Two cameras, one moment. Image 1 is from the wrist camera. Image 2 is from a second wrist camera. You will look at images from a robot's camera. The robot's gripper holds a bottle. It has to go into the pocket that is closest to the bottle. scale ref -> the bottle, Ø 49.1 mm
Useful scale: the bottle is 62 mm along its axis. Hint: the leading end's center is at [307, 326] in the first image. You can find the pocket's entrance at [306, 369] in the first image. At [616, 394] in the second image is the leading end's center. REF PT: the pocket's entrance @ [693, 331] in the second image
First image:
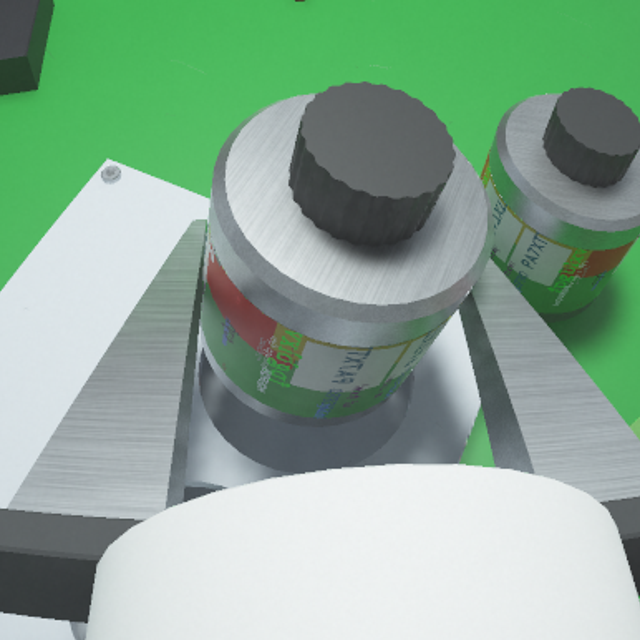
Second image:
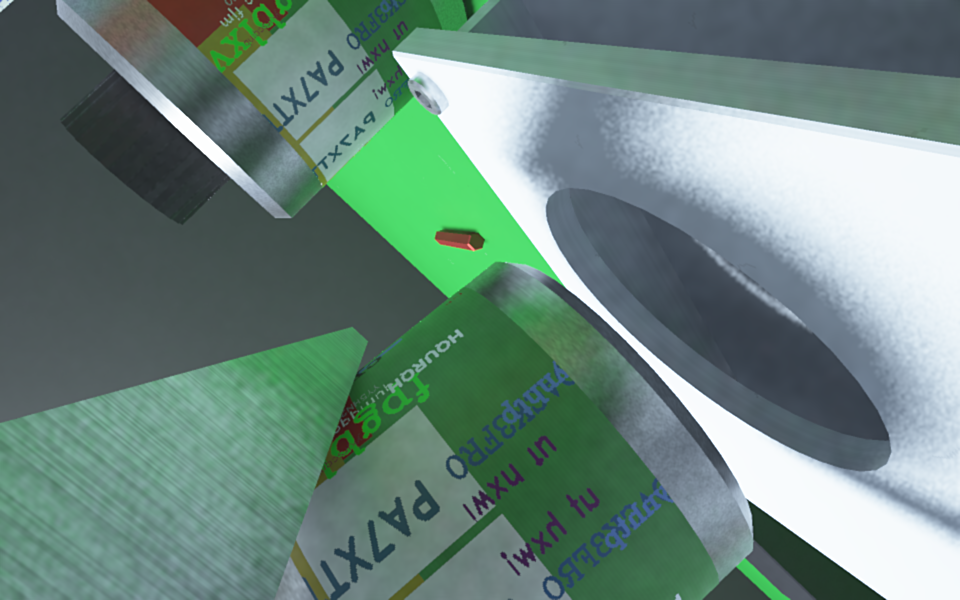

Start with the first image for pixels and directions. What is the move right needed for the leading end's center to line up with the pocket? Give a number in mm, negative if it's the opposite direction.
0.8
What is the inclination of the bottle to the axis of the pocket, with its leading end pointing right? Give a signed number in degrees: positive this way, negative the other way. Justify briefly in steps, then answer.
Leading end at [307, 326]
50 mm back along its center line: [362, 184]
If it were straight, that would be at [320, 180]
The difference has a component of 41.6 px right
At about 6.09 px/mm, that's 41.6 / 6.09 = 6.8 mm
Its rear end leans asin(6.8 / 50) = 8° that way, so its leading end points left
Final answer: -8
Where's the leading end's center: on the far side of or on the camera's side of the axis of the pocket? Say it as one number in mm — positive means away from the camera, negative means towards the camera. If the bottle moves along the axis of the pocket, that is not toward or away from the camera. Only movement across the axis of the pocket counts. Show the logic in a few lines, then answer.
The first image: leading end at [307, 326], pocket at [306, 369]
The second image: leading end at [616, 394], pocket at [693, 331]
Let g be the gap along the axis, d the offset away from the first image's camera, and s the offset to the right in the first image
s ≈ -0.8 mm
In the first image it looks 9.5 mm out along the axis: 0.42 g + 0.91 d + 0.01 s = 9.5
In the second image it looks 13.0 mm out along the axis: 0.96 g + 0.23 d - 0.15 s = 13.0
Solving: g = 12.3 mm, d = 4.8 mm
Final answer: 4.8
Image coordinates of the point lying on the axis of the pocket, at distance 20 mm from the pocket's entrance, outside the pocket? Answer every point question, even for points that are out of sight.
[311, 330]
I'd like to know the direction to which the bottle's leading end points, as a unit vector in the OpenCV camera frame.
[-0.14, 0.56, 0.82]
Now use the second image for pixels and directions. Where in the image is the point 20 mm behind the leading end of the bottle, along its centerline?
[504, 492]
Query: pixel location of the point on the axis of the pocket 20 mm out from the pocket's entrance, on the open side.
[592, 446]
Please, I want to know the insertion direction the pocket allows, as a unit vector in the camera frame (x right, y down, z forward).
[0.68, -0.72, 0.11]
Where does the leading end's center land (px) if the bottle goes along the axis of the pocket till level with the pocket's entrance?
[675, 329]
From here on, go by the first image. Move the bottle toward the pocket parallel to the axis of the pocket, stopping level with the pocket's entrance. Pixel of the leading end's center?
[305, 350]
